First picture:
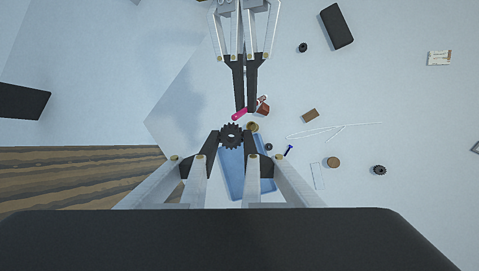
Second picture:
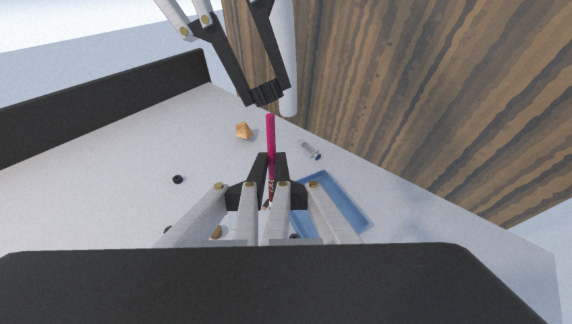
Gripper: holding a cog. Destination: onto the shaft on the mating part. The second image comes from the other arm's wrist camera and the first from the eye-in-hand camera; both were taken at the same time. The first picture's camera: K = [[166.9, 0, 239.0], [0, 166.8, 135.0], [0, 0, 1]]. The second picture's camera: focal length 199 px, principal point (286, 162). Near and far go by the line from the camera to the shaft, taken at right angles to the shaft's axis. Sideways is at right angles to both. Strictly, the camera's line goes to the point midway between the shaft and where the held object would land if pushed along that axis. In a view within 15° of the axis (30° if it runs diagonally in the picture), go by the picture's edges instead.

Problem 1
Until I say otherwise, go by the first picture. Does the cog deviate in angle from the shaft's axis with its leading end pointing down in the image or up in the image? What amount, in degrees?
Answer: up, 13°
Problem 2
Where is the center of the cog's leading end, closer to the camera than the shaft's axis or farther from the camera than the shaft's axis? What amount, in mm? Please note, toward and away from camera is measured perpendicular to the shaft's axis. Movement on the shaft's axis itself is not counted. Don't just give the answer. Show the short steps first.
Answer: The first picture: leading end at (231, 133), shaft at (233, 118)
The second picture: leading end at (270, 101), shaft at (270, 113)
Let g be the gap along the axis, d the offset away from the first picture's camera, and s the offset downward in the first picture
s ≈ 9.9 mm
In the first picture it looks 9.3 mm out along the axis: 0.49 g + 0.87 d - 0.06 s = 9.3
In the second picture it looks 8.7 mm out along the axis: 0.98 g + 0.1 d + 0.15 s = 8.7
Solving: g = 6.6 mm, d = 7.7 mm
=> farther, 7.7 mm
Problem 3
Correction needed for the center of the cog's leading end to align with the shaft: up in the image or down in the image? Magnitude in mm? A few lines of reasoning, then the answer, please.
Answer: Leading end at (231, 133), shaft at (233, 118)
Gap along the axis ≈ 6.5 mm
Pushed straight on, it lands at (234, 130)
Its miss has a component of 10.6 px down in the image
Scale that way ≈ 1.07 px/mm
Offset = 10.6 / 1.07 = 9.9 mm
=> up, 9.9 mm
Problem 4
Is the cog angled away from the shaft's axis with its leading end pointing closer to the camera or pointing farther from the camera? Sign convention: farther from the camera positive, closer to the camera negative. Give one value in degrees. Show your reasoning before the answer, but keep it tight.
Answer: Leading end at (231, 133)
10 mm back along its center line: (231, 137)
If it were straight, that would be at (226, 137)
The difference has a component of 2.8 px closer to the camera
At about 0.95 px/mm, that's 2.8 / 0.95 = 2.9 mm
Its tail end leans asin(2.9 / 10) = 17° that way, so its leading end points farther from the camera
=> +17
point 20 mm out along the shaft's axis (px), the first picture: (223, 124)
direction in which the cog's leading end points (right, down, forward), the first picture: [0.00, -0.37, 0.93]
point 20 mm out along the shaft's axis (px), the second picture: (268, 81)
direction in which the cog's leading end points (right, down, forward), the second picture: [0.38, 0.84, 0.39]
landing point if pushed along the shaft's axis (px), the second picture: (270, 110)
